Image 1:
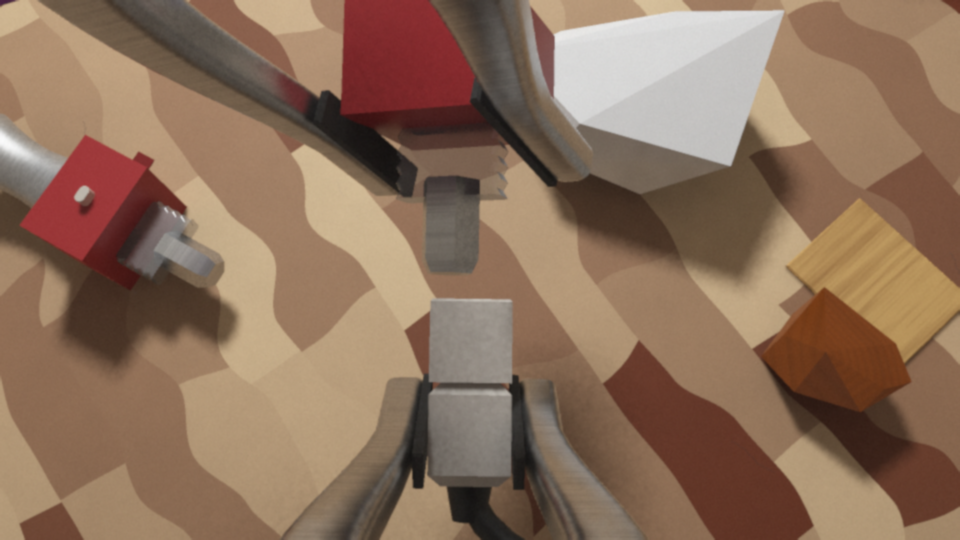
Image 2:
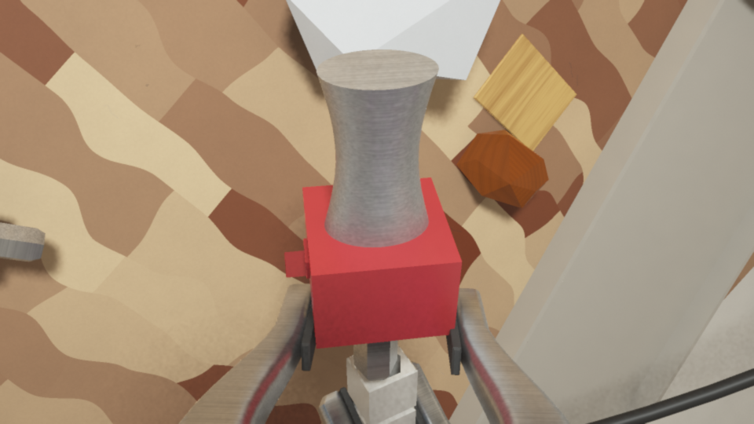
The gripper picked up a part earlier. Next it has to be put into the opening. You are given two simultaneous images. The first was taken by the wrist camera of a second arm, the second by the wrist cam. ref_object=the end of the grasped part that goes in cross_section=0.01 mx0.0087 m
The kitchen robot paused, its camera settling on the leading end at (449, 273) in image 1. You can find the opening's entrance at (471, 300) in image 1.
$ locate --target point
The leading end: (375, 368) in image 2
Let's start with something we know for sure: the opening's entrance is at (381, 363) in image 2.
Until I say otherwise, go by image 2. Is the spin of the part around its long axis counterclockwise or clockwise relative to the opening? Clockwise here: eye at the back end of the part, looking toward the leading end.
Clockwise
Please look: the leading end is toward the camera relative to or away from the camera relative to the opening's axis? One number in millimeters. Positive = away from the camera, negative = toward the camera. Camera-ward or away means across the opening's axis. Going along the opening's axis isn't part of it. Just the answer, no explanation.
-5.0
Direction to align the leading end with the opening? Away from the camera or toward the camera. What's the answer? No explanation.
Away
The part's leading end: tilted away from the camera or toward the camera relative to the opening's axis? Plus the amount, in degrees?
0°
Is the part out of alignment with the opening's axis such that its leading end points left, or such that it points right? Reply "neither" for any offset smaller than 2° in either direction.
neither
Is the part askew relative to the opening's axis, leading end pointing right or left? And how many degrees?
1° left
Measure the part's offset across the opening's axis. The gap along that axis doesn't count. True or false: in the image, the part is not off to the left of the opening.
False
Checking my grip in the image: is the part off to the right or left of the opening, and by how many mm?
Left, 1.5 mm
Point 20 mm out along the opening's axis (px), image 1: (473, 182)
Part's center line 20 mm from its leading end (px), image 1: (452, 153)
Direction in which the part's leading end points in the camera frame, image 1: [-0.02, 1.00, -0.08]
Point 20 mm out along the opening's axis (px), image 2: (381, 303)
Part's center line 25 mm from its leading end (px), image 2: (376, 289)
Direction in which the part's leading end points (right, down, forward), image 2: [-0.01, 0.79, 0.61]
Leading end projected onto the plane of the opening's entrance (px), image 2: (375, 380)
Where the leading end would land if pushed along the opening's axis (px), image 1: (449, 299)
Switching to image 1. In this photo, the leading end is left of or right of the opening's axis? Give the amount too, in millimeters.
3.8 mm left
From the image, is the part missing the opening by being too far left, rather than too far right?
Yes
